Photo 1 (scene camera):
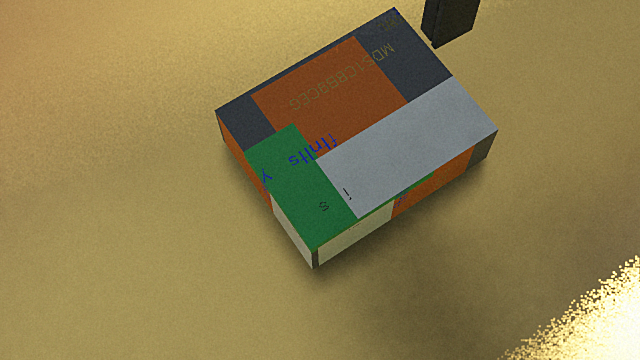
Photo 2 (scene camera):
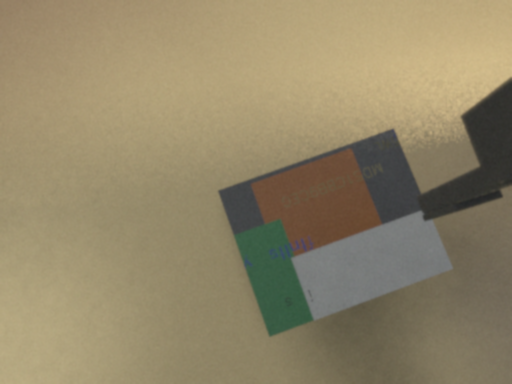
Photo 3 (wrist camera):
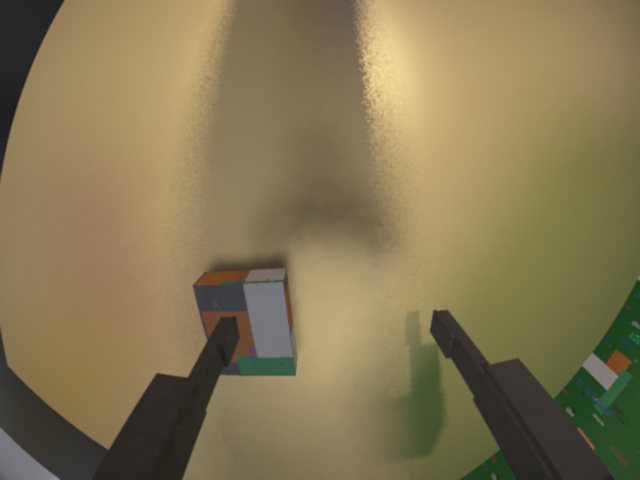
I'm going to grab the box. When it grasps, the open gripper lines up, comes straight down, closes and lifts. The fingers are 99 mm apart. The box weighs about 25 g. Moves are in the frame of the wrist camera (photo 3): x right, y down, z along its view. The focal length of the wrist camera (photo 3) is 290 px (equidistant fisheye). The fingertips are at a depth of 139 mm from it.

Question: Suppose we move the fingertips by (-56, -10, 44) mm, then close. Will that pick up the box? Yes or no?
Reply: Yes
